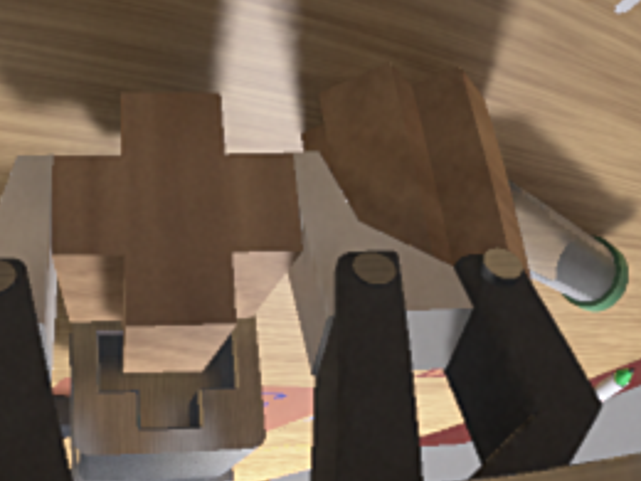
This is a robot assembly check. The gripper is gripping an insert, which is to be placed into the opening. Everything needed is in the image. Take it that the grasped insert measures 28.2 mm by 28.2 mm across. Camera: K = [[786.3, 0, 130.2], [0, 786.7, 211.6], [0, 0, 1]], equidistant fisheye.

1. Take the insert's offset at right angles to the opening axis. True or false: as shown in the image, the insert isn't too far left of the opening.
False

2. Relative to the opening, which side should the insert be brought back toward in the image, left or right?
Right

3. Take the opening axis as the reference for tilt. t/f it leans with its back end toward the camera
true

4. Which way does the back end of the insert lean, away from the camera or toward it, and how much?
Toward the camera, 6 degrees.

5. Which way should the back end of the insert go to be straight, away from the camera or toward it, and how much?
Away from the camera, 6 degrees.
